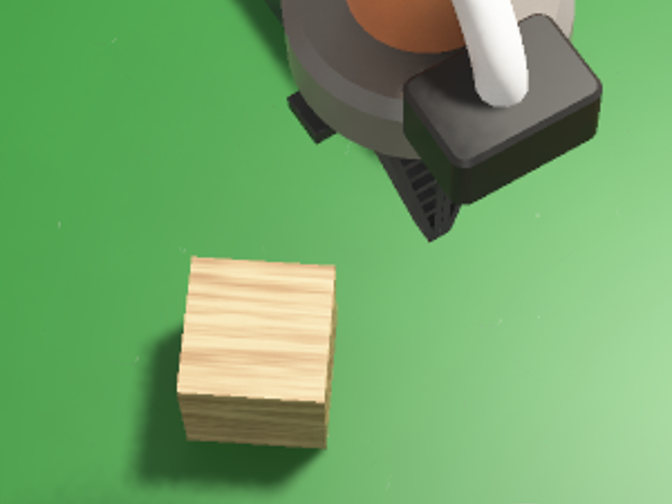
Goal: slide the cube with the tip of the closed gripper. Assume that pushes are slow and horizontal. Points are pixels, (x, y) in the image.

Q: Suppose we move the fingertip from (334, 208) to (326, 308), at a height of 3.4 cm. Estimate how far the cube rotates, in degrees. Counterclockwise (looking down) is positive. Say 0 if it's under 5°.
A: -16
